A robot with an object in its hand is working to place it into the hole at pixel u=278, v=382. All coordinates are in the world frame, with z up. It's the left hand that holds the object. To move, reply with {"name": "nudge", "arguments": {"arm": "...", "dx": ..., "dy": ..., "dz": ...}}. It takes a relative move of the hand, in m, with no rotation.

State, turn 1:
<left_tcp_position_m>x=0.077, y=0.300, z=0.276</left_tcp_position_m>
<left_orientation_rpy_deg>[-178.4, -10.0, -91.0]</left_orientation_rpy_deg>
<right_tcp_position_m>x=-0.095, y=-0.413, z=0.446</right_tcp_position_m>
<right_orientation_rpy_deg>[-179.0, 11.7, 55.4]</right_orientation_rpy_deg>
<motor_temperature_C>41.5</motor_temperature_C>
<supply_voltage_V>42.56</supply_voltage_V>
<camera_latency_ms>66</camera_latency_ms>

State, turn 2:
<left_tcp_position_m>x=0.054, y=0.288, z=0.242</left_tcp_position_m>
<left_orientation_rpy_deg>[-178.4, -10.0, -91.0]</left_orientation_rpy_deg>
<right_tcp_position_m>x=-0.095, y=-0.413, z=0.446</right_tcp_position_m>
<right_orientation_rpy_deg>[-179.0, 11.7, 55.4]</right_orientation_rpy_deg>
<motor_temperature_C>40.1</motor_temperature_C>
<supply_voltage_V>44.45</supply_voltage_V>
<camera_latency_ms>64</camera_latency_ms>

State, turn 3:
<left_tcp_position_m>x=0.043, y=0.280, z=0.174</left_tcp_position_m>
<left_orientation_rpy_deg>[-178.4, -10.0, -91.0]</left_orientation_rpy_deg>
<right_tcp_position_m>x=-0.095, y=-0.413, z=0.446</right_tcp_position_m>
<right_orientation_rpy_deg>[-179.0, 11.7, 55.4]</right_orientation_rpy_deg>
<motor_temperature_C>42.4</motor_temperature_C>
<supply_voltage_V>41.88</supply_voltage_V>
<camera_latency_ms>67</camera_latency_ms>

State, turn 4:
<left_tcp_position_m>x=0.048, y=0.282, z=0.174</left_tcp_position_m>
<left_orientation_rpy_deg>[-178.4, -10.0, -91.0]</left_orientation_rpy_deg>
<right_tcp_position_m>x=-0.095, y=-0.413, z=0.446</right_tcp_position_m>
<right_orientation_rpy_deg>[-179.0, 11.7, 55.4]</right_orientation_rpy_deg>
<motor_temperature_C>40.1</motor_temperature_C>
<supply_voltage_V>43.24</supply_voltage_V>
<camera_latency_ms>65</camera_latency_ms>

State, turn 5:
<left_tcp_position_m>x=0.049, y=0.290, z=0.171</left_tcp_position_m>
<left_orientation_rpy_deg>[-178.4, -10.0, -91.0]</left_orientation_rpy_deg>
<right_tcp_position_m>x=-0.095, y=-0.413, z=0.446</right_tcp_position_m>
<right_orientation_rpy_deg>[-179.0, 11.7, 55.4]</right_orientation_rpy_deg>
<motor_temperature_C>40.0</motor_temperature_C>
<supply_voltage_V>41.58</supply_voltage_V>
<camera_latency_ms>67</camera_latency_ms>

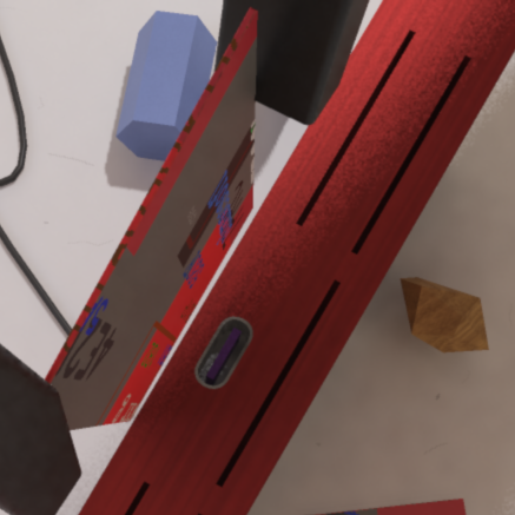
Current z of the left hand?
0.171

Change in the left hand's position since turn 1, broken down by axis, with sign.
x=-0.028, y=-0.010, z=-0.105
